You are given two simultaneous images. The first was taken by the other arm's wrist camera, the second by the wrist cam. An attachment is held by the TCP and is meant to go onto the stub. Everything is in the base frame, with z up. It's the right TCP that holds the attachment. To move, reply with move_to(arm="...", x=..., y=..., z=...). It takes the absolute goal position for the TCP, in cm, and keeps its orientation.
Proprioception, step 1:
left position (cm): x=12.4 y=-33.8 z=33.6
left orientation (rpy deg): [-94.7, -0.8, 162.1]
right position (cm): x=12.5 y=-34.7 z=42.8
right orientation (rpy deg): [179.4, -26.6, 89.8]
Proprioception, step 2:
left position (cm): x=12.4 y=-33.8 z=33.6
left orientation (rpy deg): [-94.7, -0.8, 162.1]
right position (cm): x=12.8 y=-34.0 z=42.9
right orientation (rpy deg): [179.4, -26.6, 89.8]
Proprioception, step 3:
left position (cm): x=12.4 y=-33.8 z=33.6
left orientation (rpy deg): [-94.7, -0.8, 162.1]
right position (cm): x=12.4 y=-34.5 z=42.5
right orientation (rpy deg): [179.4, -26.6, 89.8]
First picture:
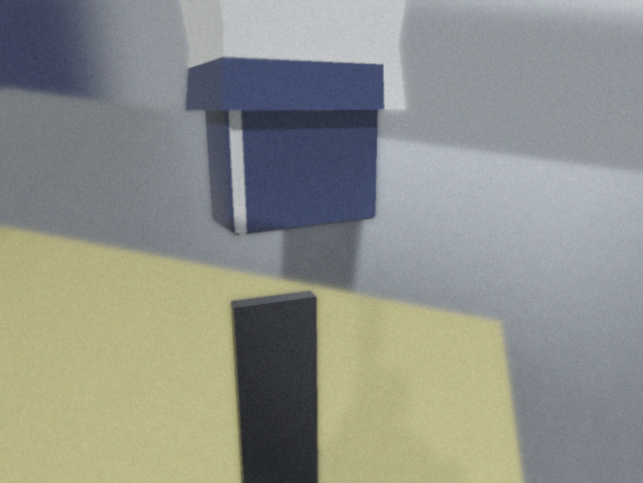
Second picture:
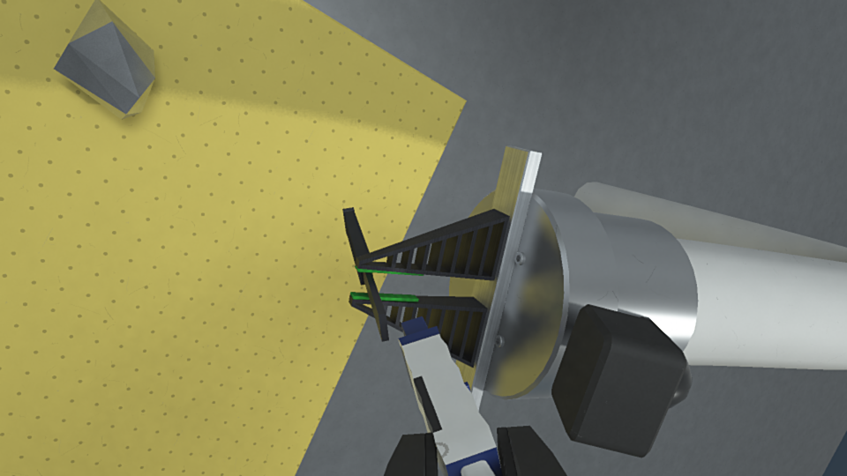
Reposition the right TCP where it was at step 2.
move_to(arm="right", x=12.8, y=-34.0, z=42.9)
